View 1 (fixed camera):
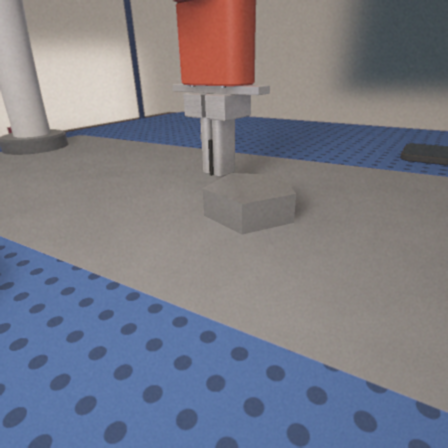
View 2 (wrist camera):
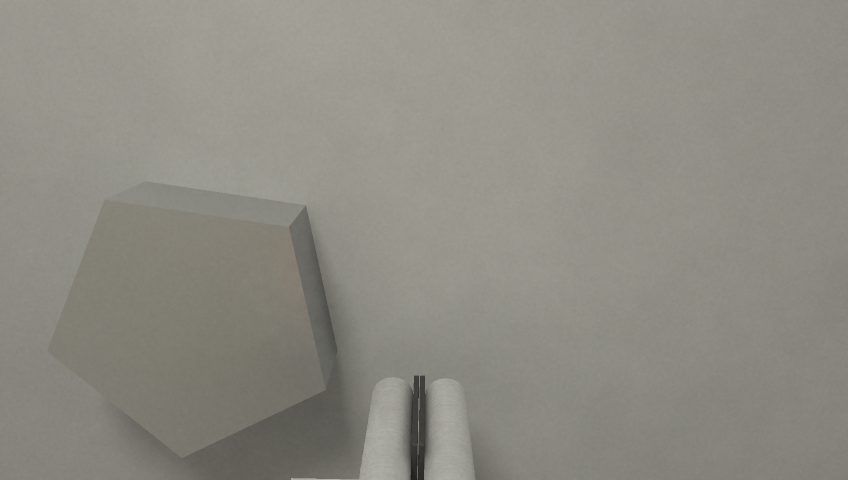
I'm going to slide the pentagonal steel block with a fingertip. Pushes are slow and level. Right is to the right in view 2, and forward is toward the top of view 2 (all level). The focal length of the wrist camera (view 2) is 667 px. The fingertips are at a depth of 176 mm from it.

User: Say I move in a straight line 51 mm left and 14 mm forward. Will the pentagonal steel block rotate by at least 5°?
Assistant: Yes

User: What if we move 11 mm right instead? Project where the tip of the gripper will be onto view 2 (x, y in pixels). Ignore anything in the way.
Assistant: [460, 416]

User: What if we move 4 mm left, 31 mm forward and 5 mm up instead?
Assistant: [401, 314]

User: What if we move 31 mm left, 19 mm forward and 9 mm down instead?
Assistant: [304, 336]
